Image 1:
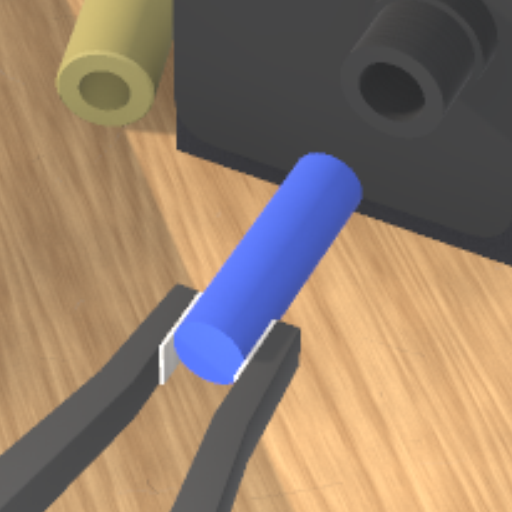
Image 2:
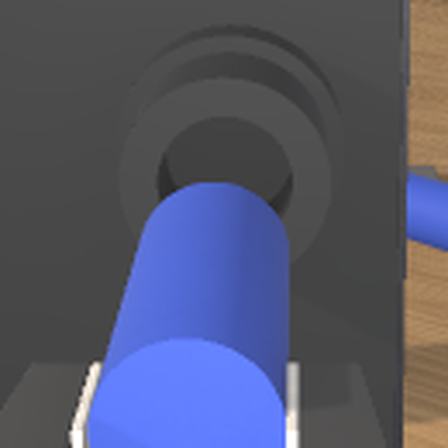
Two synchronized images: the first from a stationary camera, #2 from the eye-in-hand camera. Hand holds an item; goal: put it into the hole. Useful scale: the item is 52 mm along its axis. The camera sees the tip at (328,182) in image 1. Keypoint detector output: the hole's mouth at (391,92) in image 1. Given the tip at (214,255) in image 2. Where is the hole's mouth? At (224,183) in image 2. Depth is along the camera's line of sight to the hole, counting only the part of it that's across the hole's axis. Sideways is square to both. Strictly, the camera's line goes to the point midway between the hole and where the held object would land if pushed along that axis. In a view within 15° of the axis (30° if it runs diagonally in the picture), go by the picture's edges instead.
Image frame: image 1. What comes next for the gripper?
It's lined up and straight, so guide it straight in.
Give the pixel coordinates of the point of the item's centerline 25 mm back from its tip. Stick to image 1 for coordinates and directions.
(273,261)
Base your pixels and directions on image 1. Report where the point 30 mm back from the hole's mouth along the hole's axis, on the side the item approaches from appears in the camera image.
(331,178)
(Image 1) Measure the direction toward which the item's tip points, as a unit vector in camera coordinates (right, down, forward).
[0.37, -0.49, 0.79]
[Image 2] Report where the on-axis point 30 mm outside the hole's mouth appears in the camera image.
(214,252)
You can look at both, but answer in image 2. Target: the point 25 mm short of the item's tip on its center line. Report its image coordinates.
(203,329)
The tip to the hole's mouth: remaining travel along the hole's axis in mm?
31.2 mm
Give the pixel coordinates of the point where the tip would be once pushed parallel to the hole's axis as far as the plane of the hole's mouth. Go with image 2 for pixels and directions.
(225,183)
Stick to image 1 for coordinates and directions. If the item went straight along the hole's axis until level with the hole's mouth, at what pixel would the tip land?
(391,92)
